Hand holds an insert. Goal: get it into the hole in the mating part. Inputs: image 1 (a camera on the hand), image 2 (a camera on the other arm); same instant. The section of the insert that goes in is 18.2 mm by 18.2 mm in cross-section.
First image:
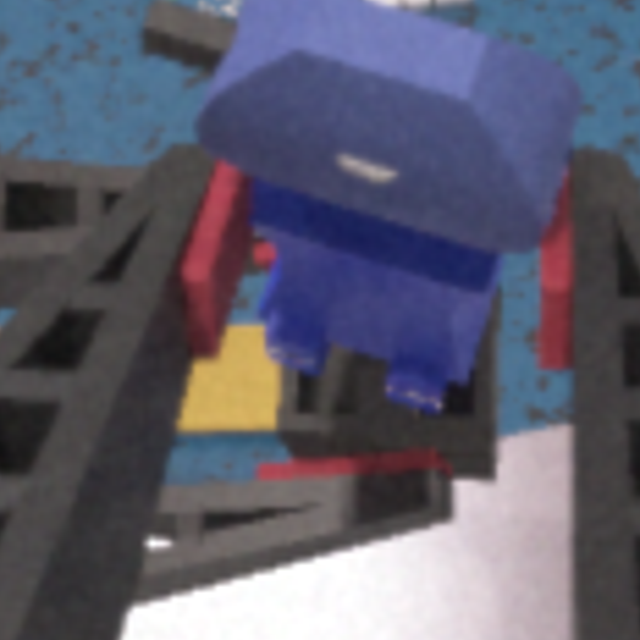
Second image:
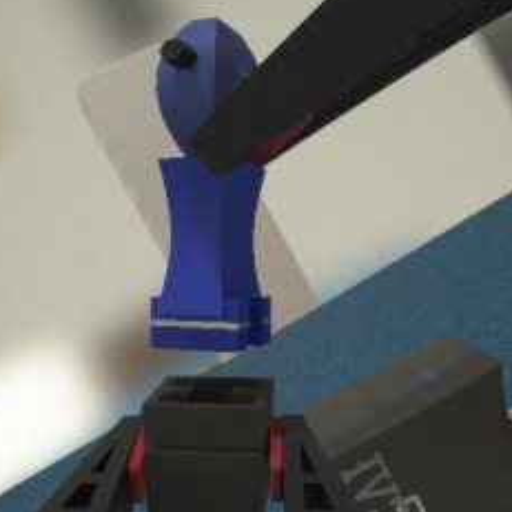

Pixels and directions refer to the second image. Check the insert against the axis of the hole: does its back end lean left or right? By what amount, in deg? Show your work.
Tip at [212, 345]
50 mm back along its center line: [215, 96]
If it were straight, that would be at [210, 92]
The difference has a component of 5.3 px right
At about 5.08 px/mm, that's 5.3 / 5.08 = 1.0 mm
Its back end leans asin(1.0 / 50) = 1° that way, so its tip points left
Answer: Right, 1 degree
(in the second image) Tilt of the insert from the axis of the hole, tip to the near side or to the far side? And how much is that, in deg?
Near side, 5 degrees
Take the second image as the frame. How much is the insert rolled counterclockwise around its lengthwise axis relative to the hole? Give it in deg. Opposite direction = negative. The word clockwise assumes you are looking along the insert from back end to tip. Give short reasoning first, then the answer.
Across its tip, its midline runs from [174, 343] to [253, 348]
Matched to the hole, that would run from [170, 344] to [255, 347]
So it's rolled about 15° clockwise
Answer: -15
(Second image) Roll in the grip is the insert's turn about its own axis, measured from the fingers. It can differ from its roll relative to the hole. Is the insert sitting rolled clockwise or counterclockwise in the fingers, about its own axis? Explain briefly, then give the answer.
Across its tip, its midline runs from [174, 343] to [253, 348]
Square in the fingers, that would run from [170, 344] to [255, 347]
So it's rolled about 15° clockwise
Answer: Clockwise
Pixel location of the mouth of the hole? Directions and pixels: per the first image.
[388, 330]
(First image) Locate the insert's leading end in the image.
[379, 308]
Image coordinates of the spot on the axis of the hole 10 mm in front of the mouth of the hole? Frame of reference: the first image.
[380, 303]
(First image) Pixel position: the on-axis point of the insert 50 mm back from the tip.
[389, 122]
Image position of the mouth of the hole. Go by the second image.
[211, 390]
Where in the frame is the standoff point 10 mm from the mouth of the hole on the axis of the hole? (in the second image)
[211, 342]
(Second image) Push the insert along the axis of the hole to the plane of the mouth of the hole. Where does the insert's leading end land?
[213, 390]
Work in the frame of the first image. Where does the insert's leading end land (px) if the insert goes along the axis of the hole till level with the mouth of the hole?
[386, 333]
